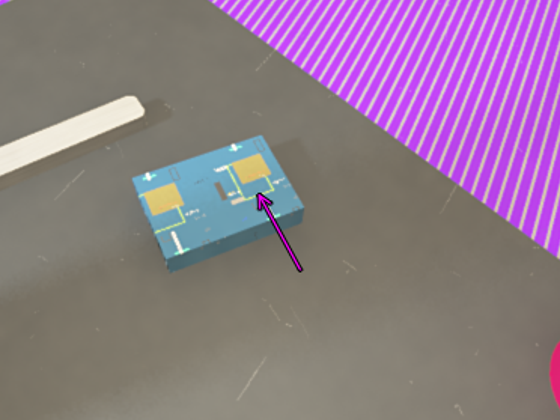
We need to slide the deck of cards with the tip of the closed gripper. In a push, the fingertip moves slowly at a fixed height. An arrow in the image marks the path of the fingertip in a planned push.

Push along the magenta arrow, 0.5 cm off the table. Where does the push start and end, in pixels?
From (300, 269) to (259, 195)

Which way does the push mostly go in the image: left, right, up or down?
up

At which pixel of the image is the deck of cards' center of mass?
(217, 200)

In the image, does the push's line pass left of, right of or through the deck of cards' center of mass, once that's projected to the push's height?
Right of it

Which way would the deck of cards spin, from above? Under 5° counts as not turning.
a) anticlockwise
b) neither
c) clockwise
a
